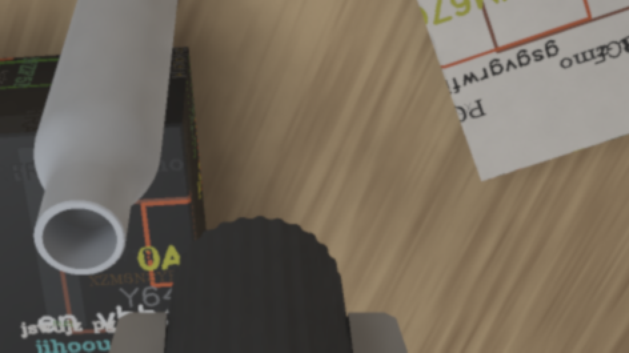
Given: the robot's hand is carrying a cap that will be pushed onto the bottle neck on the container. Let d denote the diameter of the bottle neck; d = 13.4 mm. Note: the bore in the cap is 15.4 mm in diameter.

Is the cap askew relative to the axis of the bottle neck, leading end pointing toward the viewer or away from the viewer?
away
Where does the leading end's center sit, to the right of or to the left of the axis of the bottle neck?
right
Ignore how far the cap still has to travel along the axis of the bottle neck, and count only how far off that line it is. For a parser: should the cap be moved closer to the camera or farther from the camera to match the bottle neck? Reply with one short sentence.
It should be moved farther from the camera.
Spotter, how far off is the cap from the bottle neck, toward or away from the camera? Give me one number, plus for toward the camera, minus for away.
+17 mm
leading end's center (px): (256,290)
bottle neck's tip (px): (79,239)
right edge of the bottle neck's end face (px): (125,242)
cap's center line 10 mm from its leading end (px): (257,343)
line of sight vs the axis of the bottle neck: 37.6°
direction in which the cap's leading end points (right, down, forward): [-0.01, -0.34, 0.94]
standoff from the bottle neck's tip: 2.9 cm
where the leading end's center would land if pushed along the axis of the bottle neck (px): (252,157)
